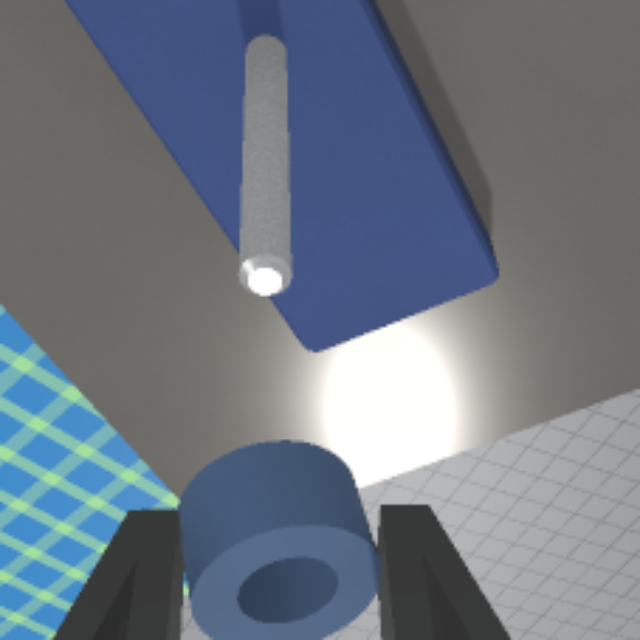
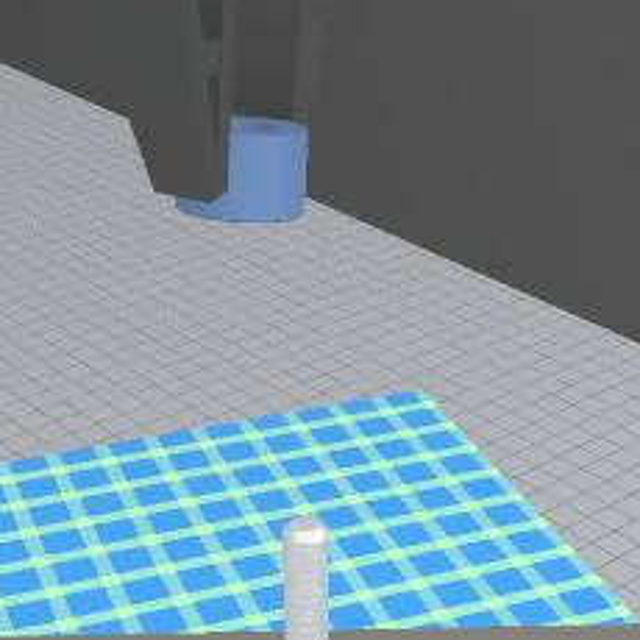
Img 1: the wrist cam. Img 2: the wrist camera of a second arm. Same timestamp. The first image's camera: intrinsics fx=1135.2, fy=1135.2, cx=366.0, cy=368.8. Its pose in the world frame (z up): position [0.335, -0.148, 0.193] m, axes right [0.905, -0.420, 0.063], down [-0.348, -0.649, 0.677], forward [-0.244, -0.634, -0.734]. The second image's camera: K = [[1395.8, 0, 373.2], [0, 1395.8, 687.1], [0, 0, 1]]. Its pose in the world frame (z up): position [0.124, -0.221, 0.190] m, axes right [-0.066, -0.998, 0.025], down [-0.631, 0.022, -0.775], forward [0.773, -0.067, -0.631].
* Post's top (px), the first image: (265, 281)
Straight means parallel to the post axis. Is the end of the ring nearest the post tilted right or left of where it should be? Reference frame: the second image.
left
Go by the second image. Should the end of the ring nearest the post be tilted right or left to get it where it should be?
right
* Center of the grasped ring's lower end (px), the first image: (267, 503)
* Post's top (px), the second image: (305, 524)
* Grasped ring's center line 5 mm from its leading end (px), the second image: (240, 168)
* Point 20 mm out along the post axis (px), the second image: (304, 397)
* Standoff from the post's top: 44 mm
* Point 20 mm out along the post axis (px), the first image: (264, 394)
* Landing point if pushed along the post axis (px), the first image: (267, 220)
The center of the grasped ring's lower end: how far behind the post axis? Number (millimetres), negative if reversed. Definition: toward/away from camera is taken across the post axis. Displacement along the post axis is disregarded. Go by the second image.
5
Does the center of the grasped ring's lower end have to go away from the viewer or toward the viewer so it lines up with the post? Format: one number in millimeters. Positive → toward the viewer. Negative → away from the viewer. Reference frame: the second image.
5
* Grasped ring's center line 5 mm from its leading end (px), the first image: (277, 545)
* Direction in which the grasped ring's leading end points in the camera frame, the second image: [-0.07, 0.87, 0.49]
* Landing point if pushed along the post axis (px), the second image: (250, 507)
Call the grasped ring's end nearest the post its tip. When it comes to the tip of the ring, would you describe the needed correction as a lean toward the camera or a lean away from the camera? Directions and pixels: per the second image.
Away
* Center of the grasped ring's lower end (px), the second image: (239, 209)
